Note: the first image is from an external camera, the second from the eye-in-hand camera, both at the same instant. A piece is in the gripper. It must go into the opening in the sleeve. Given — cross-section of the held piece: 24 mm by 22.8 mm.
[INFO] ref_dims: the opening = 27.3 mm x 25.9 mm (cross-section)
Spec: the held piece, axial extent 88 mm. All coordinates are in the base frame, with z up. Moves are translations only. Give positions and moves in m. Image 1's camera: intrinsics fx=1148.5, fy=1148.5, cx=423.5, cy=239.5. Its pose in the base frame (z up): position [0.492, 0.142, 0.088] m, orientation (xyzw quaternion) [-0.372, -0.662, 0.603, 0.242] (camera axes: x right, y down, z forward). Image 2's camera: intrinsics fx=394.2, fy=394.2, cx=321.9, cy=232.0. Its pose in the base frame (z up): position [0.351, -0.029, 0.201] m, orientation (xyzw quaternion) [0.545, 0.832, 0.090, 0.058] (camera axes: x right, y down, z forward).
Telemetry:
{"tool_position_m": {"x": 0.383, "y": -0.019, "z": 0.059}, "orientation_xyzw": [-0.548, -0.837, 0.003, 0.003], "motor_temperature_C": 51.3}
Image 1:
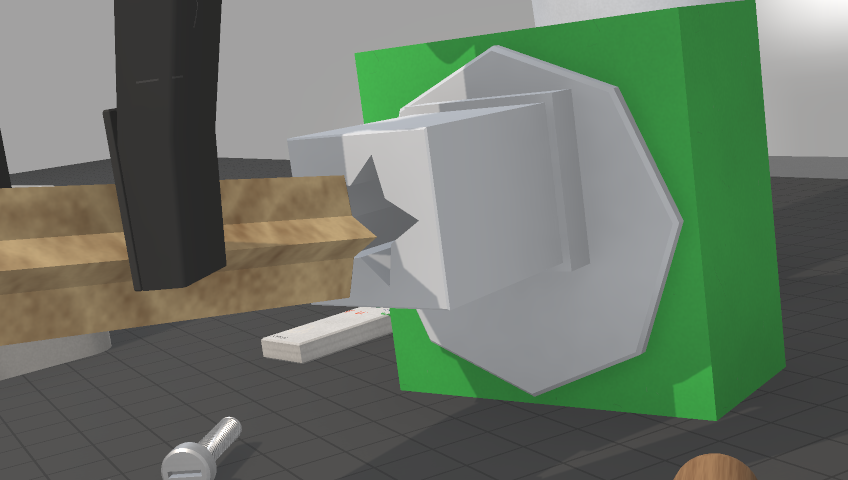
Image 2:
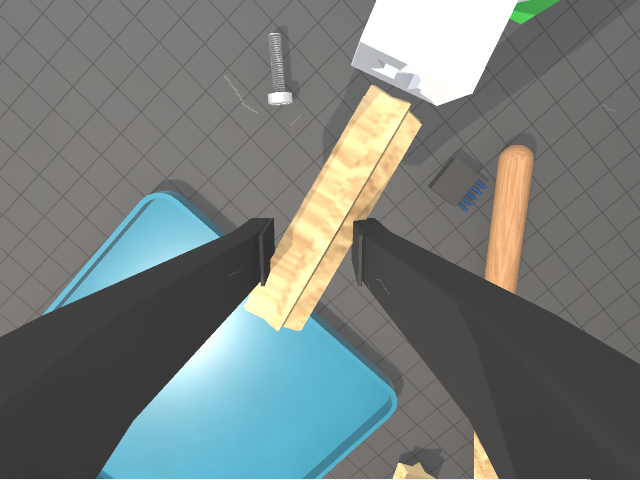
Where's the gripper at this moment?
{"x": 0.383, "y": -0.019, "z": 0.059}
